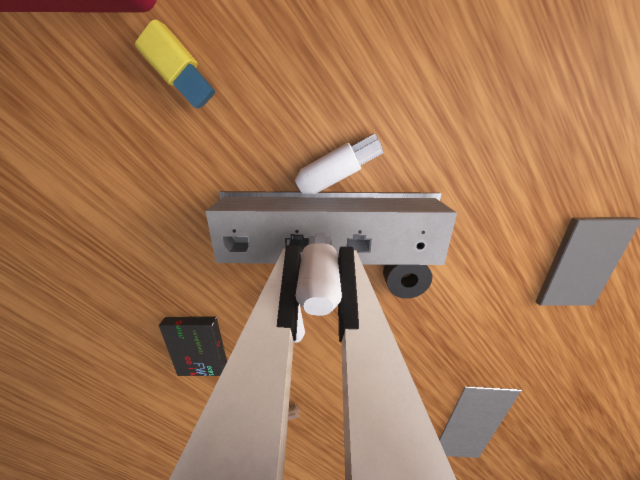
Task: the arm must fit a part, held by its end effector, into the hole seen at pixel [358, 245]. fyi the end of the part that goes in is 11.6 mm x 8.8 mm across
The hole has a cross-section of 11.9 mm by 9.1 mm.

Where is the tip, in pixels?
[319, 241]
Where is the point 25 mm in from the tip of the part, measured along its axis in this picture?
[319, 265]
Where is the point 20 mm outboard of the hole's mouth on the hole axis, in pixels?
[364, 263]
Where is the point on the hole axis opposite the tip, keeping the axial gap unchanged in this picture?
[360, 251]
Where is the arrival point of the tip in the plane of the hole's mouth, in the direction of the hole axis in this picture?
[320, 236]
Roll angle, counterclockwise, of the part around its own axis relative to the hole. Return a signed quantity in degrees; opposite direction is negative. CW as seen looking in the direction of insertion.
-1
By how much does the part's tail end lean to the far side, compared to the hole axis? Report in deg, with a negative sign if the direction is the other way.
0
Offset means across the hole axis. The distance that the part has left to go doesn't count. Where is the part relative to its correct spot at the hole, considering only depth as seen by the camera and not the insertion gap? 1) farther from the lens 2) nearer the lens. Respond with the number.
2
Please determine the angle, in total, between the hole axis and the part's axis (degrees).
0
